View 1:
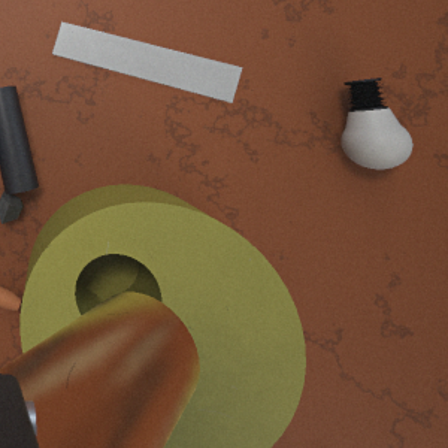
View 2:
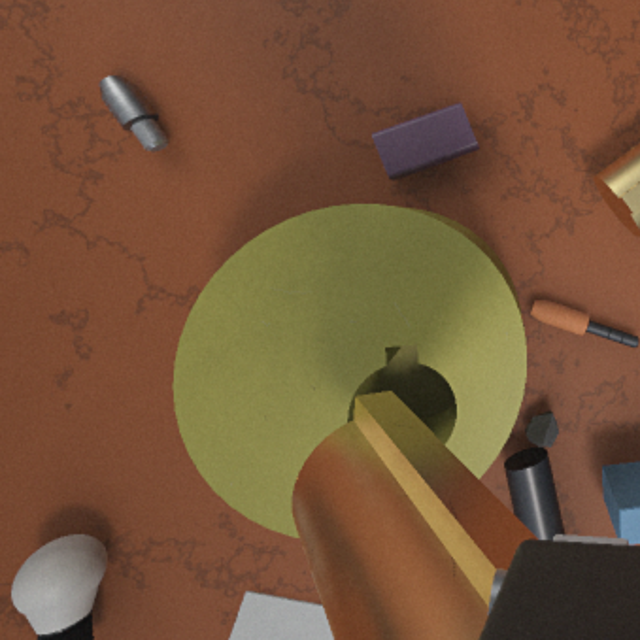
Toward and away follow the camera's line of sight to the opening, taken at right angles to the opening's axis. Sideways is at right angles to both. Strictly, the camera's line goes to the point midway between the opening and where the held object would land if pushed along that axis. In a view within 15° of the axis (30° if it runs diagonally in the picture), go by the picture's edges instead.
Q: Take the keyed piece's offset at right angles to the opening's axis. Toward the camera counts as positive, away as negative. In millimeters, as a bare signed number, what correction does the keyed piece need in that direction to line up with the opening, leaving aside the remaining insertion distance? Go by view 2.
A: 1.6

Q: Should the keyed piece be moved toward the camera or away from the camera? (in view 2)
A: toward the camera

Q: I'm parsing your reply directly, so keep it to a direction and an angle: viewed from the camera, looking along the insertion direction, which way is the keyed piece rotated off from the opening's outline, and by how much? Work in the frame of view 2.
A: clockwise 6°

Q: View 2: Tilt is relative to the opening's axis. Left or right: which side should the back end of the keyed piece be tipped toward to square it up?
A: Left
